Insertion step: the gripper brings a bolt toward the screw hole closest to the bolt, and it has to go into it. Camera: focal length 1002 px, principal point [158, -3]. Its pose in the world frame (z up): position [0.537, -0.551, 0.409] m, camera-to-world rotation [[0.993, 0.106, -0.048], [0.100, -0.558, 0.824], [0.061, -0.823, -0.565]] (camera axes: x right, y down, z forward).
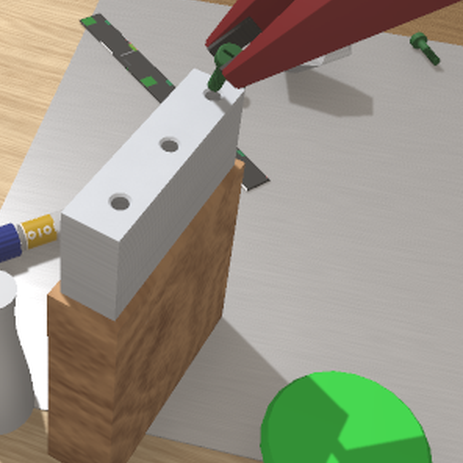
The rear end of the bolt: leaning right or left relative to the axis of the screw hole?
Right
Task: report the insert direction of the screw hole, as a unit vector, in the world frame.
[0.00, 0.00, -1.00]
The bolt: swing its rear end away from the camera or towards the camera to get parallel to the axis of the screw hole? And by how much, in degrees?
Away, 24 degrees
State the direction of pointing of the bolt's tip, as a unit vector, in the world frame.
[-0.19, 0.40, -0.90]
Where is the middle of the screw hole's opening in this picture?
[213, 94]
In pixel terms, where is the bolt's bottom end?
[214, 85]
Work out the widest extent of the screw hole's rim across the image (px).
16 px
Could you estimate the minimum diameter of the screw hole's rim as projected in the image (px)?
10 px
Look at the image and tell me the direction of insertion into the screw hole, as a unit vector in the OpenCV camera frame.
[-0.06, 0.82, 0.56]
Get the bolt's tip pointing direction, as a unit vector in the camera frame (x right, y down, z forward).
[-0.20, 0.49, 0.85]
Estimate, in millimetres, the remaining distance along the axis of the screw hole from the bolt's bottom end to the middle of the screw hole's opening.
4.5 mm
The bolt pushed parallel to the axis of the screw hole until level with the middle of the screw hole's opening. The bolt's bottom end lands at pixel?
[213, 94]
